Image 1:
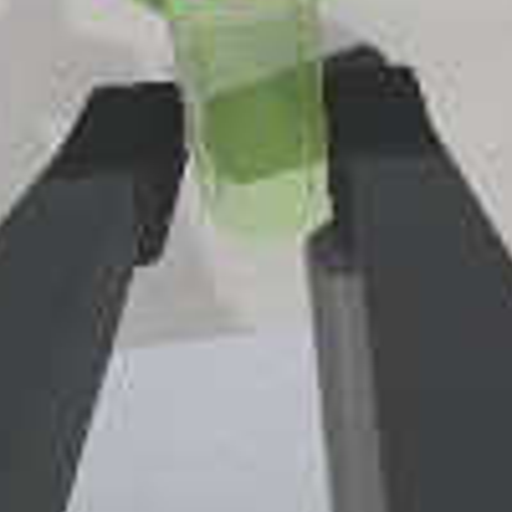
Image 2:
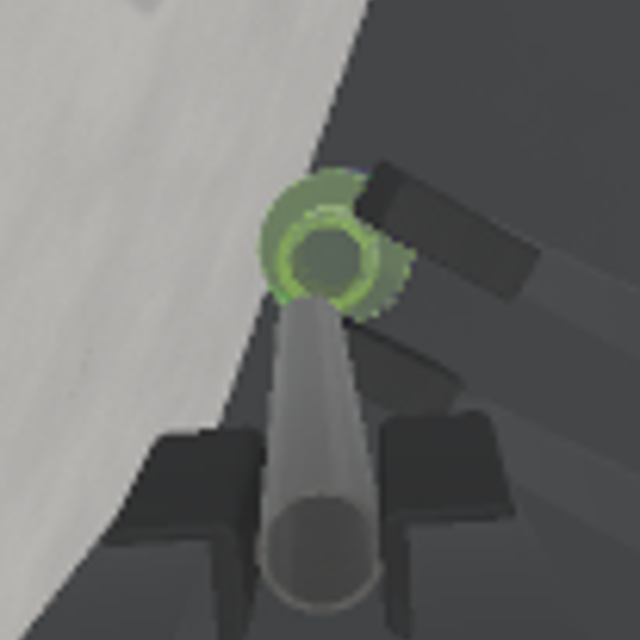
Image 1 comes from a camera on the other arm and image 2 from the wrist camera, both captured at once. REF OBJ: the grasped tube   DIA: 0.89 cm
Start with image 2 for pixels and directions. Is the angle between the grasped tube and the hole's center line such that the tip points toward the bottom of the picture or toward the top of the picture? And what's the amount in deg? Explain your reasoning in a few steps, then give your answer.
Tip at [310, 325]
50 mm back along its center line: [312, 377]
If it were straight, that would be at [291, 364]
The difference has a component of 12.8 px toward the bottom of the picture
At about 8.82 px/mm, that's 12.8 / 8.82 = 1.5 mm
Its back end leans asin(1.5 / 50) = 2° that way, so its tip points toward the top of the picture
Answer: Up, 2°
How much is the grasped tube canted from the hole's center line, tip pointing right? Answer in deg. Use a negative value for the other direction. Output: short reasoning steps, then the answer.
Tip at [310, 325]
50 mm back along its center line: [312, 377]
If it were straight, that would be at [291, 364]
The difference has a component of 20.7 px right
At about 8.87 px/mm, that's 20.7 / 8.87 = 2.3 mm
Its back end leans asin(2.3 / 50) = 3° that way, so its tip points left
Answer: -3
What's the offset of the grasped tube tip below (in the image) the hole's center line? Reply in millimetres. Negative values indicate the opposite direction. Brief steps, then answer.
Tip at [310, 325], hole at [327, 262]
Gap along the axis ≈ 9.2 mm
Pushed straight in, it lands at [312, 320]
Its miss has a component of 57.6 px toward the bottom of the picture
Scale that way ≈ 7.0 px/mm
Offset = 57.6 / 7.0 = 8.2 mm
Answer: 8.2
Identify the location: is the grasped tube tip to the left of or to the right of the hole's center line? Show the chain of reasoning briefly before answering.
Tip at [310, 325], hole at [327, 262]
Gap along the axis ≈ 9.2 mm
Pushed straight in, it lands at [312, 320]
Its miss has a component of 14.4 px left
Scale that way ≈ 6.99 px/mm
Offset = 14.4 / 6.99 = 2.1 mm
Answer: Left
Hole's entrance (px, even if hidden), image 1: [265, 187]
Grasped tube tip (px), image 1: [344, 248]
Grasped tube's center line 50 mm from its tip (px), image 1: [359, 472]
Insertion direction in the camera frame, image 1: [-0.08, -0.64, -0.77]
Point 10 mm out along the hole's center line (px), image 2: [324, 266]
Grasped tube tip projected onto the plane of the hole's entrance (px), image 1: [340, 199]
